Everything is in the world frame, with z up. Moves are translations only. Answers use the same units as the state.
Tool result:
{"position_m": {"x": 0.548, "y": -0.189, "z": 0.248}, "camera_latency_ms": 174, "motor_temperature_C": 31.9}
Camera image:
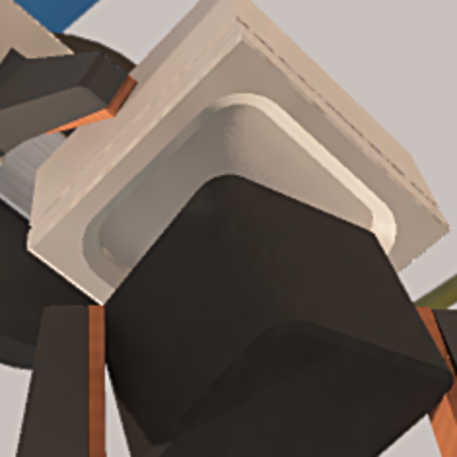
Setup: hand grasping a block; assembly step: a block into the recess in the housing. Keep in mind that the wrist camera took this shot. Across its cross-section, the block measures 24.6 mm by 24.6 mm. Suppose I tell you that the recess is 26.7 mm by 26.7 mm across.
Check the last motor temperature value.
31.9 C
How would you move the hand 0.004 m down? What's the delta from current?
{"x": 0.000, "y": 0.000, "z": -0.004}
